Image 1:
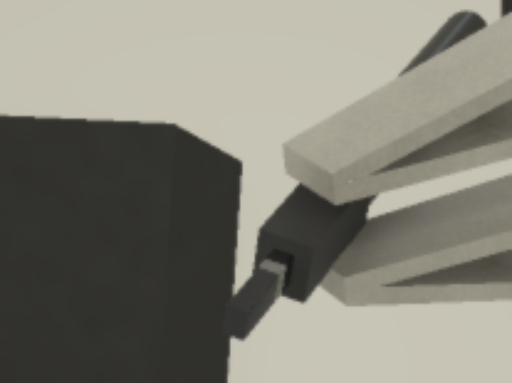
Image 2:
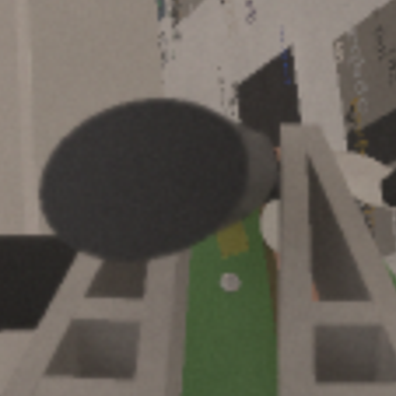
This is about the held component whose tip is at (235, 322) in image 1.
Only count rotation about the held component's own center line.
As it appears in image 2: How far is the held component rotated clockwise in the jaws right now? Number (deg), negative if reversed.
-17
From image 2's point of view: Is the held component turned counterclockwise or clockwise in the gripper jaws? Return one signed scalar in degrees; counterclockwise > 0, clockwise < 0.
17
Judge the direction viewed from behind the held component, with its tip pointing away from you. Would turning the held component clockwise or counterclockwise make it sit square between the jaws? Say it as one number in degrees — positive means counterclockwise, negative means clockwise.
-17
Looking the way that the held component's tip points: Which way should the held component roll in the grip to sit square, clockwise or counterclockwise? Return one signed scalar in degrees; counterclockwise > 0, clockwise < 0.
-17
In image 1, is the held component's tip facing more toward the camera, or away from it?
Toward
